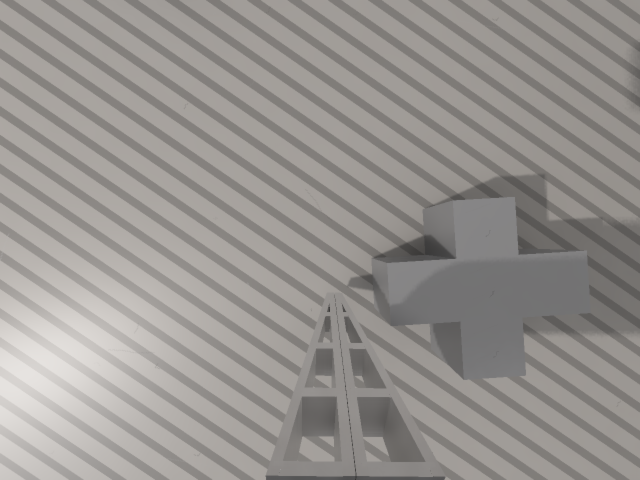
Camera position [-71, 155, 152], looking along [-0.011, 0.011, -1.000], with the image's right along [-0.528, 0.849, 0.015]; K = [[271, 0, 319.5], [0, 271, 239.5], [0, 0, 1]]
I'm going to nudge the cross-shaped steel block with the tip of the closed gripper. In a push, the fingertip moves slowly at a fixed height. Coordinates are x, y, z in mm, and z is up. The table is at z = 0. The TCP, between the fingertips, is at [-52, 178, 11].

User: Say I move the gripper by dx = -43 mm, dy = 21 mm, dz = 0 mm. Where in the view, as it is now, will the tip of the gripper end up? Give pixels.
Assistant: [410, 246]

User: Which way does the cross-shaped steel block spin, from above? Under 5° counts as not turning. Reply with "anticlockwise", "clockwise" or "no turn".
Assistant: clockwise

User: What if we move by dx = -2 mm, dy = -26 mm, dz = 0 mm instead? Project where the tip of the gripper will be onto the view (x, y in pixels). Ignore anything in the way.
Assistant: [294, 267]

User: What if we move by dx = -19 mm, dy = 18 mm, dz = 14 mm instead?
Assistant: [390, 287]
